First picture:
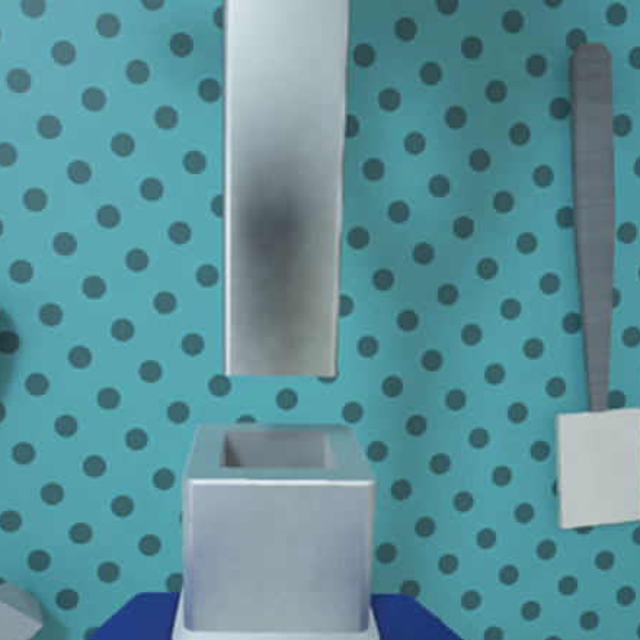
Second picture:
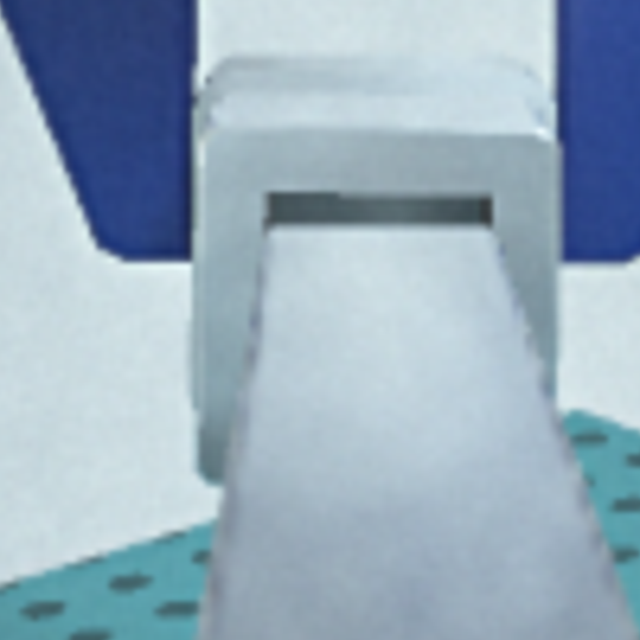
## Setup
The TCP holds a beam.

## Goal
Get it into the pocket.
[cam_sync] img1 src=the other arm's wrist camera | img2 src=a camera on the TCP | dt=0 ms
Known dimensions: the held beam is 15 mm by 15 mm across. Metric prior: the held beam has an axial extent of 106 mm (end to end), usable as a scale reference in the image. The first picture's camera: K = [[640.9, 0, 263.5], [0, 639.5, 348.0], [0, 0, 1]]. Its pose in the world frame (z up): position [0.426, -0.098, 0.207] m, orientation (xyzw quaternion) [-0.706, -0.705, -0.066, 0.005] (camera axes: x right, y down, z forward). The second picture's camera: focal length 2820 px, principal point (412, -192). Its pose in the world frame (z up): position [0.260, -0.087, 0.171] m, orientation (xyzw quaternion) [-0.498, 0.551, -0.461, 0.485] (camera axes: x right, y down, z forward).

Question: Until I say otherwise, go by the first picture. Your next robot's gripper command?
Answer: It's lined up and straight, so slide it straight in.
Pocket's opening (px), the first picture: (276, 448)
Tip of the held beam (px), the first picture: (278, 363)
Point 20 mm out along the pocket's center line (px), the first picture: (279, 310)
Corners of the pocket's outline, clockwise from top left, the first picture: (225, 430), (325, 431), (337, 468), (219, 467)
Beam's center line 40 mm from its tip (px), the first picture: (283, 61)
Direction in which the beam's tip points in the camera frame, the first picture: [-0.01, 0.98, 0.18]
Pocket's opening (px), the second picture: (377, 308)
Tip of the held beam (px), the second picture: (380, 344)
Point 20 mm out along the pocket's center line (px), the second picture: (382, 367)
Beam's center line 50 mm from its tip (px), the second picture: (395, 554)
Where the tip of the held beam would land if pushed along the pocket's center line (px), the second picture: (377, 308)
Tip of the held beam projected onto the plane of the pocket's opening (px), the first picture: (276, 448)

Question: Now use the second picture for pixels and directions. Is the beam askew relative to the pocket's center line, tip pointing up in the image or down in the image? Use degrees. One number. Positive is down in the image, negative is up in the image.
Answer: 0
